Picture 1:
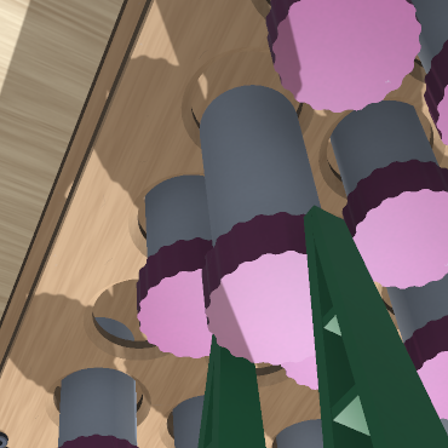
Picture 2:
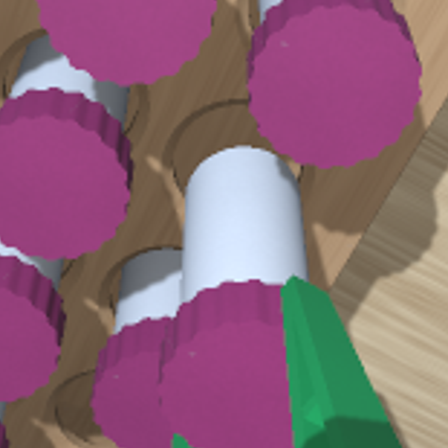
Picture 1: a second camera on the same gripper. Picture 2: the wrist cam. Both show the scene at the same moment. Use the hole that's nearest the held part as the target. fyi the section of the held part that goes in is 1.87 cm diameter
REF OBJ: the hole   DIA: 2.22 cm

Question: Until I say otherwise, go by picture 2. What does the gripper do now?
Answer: It's lined up and straight, so guide it straight in.
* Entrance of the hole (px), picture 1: [248, 107]
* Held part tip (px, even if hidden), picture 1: [248, 125]
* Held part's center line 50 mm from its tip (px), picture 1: [282, 304]
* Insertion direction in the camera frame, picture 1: [-0.08, -0.67, 0.74]
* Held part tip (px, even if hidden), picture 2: [242, 196]
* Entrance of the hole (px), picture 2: [237, 171]
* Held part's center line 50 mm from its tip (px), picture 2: [247, 388]
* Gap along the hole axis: 7.3 mm
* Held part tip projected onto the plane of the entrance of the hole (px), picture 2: [242, 174]
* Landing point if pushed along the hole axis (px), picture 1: [244, 105]
